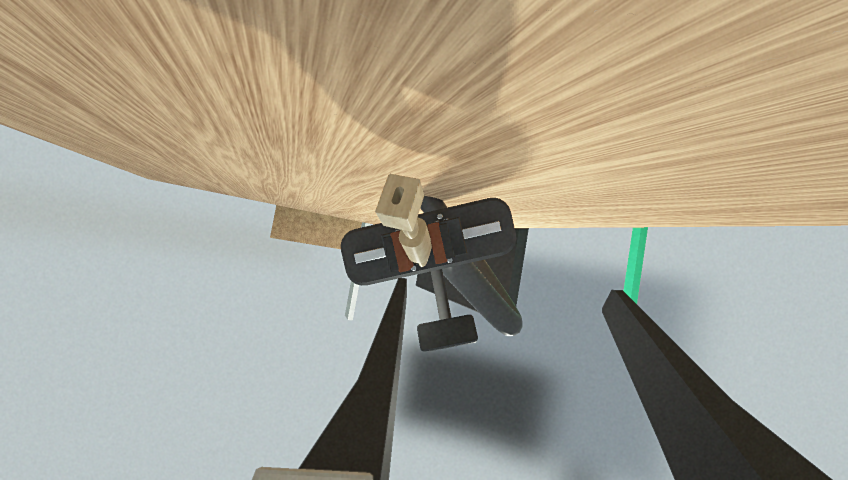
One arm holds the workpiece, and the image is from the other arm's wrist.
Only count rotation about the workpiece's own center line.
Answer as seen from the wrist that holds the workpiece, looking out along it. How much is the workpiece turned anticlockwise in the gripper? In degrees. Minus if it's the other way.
27
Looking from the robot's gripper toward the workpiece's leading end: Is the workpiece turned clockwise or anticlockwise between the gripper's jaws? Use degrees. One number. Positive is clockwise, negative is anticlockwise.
-27
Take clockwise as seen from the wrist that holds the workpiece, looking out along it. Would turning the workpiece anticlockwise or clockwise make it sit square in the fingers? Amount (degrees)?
clockwise, 27°
